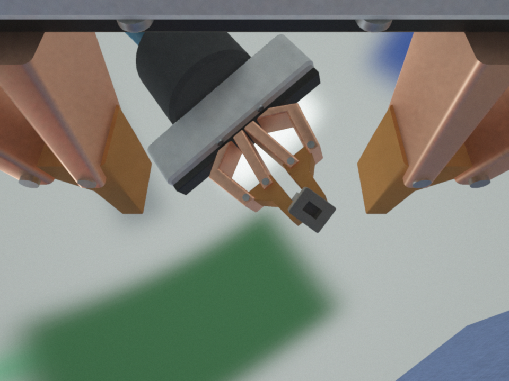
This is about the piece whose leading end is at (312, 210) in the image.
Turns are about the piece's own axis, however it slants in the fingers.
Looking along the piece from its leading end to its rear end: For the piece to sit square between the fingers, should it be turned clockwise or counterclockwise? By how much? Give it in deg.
15° clockwise
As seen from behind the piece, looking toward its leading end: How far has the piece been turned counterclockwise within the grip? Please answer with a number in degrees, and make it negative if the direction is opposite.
-15
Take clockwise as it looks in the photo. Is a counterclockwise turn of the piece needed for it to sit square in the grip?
no
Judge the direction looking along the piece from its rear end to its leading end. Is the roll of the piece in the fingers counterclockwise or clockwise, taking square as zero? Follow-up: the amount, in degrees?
15° clockwise
